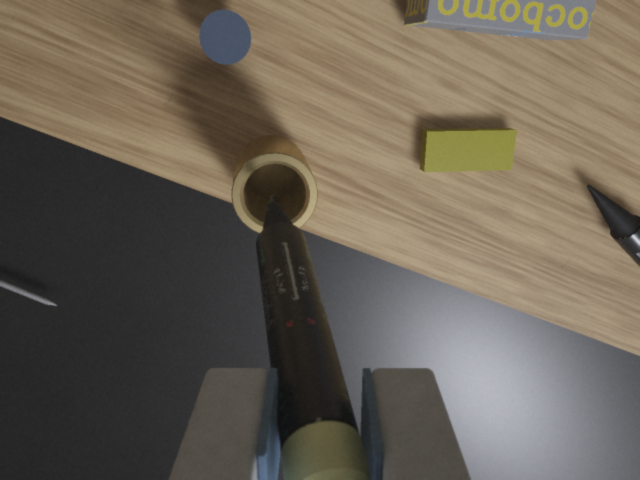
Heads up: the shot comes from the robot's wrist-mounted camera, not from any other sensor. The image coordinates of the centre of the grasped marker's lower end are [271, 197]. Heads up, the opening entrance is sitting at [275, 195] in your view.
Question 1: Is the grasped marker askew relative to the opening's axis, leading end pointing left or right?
left

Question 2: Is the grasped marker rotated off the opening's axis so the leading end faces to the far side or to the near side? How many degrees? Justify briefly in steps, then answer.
If it were straight, the grasped marker would be seen about 15° from end-on
It's seen about 27° from end-on
Its back end leans 27 - 15 = 12° to the far side, so its leading end points to the near side
Answer: near side, 12°

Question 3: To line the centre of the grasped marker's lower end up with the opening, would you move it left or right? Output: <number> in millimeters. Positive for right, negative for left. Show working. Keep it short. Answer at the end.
Leading end at [271, 197], opening at [275, 195]
Gap along the axis ≈ 5.9 mm
Pushed straight in, it lands at [271, 192]
Its miss has a component of 3.5 px left
Scale that way ≈ 2.78 px/mm
Offset = 3.5 / 2.78 = 1.3 mm
Answer: 1.3
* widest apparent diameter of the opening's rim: 63 px
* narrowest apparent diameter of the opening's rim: 61 px
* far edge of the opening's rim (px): [279, 225]
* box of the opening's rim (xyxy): [243, 164, 306, 225]
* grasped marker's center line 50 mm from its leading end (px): [288, 281]
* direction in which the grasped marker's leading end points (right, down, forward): [-0.17, -0.52, 0.84]
